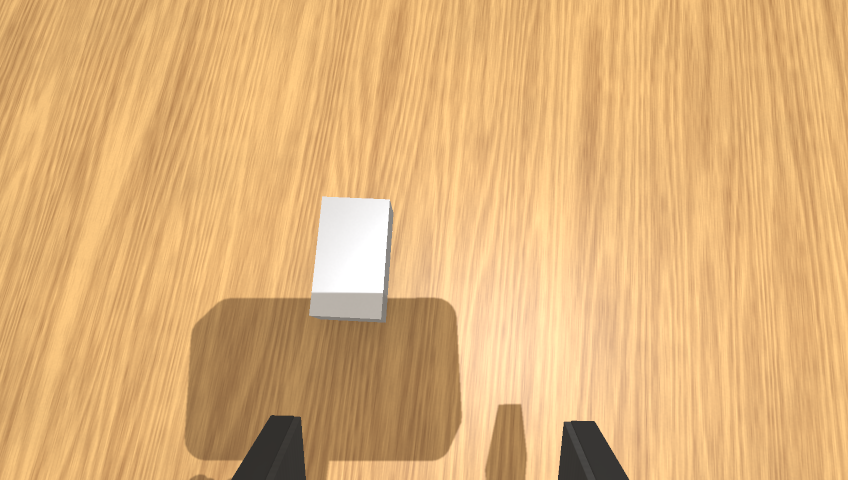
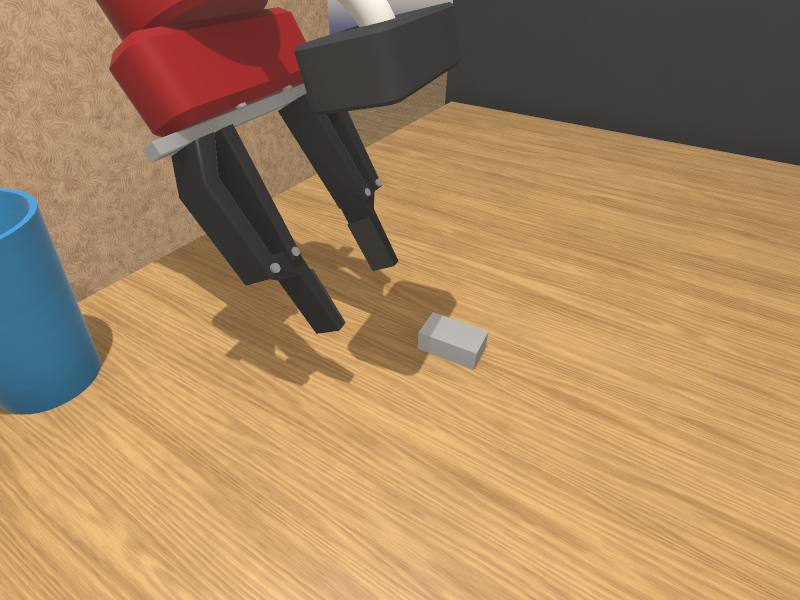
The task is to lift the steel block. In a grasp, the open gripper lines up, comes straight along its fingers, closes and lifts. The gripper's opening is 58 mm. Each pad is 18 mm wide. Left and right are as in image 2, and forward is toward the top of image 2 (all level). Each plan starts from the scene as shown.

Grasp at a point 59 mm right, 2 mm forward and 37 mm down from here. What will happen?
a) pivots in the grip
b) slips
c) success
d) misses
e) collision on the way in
c

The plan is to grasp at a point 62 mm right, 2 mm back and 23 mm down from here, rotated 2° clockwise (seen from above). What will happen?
The fingers miss it, and close on air.

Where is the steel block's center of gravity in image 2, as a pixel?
[452, 340]

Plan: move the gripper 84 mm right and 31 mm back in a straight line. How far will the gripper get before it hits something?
All the way

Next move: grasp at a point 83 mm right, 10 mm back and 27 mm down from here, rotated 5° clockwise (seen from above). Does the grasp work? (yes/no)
no

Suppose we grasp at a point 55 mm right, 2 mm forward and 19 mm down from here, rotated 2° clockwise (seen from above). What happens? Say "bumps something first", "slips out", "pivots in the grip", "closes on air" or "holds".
closes on air

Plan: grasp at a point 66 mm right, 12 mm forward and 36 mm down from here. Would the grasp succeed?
Yes

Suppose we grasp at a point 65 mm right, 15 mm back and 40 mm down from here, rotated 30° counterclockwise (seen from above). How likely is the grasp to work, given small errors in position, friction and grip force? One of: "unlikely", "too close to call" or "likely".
unlikely

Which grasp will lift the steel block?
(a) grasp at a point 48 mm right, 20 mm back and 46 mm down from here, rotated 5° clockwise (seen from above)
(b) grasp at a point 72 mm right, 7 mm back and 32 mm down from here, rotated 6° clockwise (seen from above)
(b)
